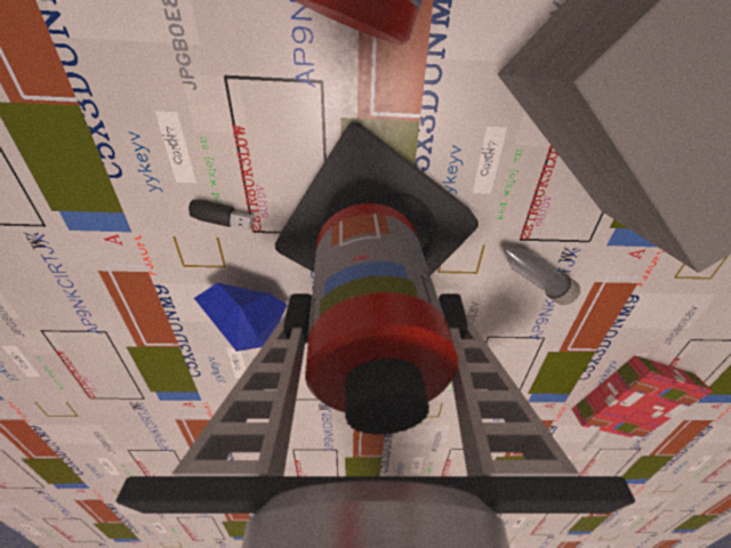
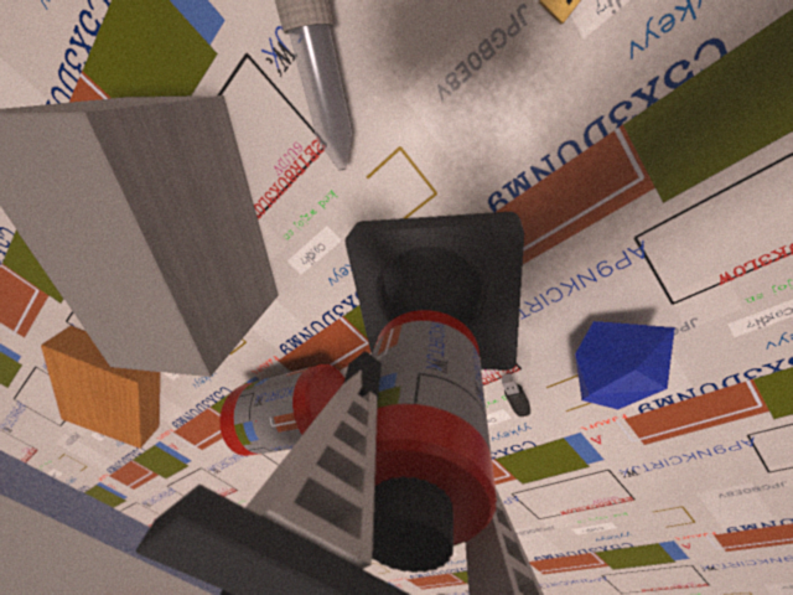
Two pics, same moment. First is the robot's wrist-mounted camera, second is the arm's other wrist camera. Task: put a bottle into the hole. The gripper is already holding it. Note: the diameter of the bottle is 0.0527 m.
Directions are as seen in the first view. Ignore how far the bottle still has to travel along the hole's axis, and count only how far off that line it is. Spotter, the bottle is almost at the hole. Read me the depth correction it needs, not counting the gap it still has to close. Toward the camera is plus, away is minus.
-11 mm
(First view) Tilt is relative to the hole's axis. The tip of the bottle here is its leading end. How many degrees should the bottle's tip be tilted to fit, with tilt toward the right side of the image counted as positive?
3°
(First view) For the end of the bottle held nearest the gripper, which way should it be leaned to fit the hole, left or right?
left
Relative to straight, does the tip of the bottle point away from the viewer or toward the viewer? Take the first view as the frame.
toward
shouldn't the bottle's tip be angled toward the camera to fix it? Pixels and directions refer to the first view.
no
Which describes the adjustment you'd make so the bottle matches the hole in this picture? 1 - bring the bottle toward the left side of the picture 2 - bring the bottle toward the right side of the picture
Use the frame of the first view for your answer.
2
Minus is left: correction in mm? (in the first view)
12 mm
